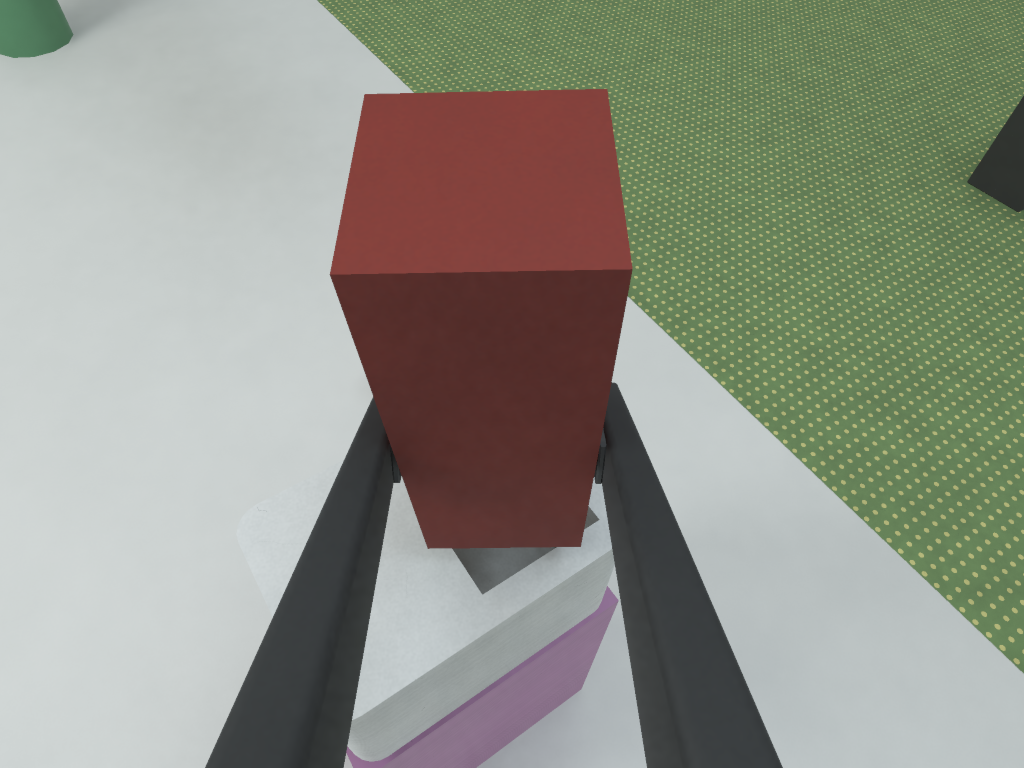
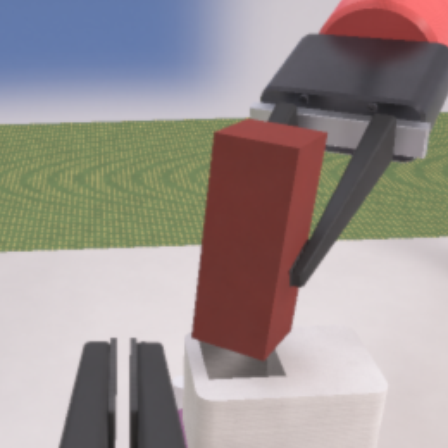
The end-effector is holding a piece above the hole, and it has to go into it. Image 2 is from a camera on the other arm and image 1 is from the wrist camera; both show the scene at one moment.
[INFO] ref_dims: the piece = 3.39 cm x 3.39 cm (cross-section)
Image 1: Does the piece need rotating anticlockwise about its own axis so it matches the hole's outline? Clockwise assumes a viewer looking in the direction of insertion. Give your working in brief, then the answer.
Across its tip, its midline runs from (432, 478) to (576, 477)
Matched to the hole, that would run from (442, 516) to (562, 441)
So it's rolled about 34° clockwise
Answer: yes

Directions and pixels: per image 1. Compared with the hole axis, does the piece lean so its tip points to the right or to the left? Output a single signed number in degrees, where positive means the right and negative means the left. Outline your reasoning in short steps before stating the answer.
Tip at (504, 478)
50 mm back along its center line: (495, 352)
If it were straight, that would be at (509, 335)
The difference has a component of 12.6 px to the left
At about 5.71 px/mm, that's 12.6 / 5.71 = 2.2 mm
Its upper end leans asin(2.2 / 50) = 3° that way, so its tip points to the right
Answer: 3

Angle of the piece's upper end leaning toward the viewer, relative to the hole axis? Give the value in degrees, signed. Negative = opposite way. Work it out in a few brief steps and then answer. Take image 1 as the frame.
Tip at (504, 478)
50 mm back along its center line: (495, 352)
If it were straight, that would be at (509, 335)
The difference has a component of 16.4 px toward the viewer
At about 4.31 px/mm, that's 16.4 / 4.31 = 3.8 mm
Its upper end leans asin(3.8 / 50) = 4° that way, so its tip points away from the viewer
Answer: 4
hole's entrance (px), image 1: (503, 501)
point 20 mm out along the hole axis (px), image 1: (504, 459)
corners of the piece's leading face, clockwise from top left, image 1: (436, 416), (572, 414), (580, 546), (427, 548)
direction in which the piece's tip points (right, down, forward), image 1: [0.02, 0.55, 0.83]
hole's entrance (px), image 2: (240, 356)
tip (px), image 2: (242, 334)
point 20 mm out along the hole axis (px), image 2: (243, 318)
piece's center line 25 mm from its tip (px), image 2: (249, 282)
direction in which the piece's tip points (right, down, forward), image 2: [-0.06, 0.87, 0.48]
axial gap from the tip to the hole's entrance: 11.8 mm
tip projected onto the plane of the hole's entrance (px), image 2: (240, 356)
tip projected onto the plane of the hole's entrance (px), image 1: (503, 501)

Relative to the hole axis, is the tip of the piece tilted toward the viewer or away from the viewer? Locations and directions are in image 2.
toward

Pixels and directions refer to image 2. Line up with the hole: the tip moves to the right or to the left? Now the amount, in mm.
0.0 mm
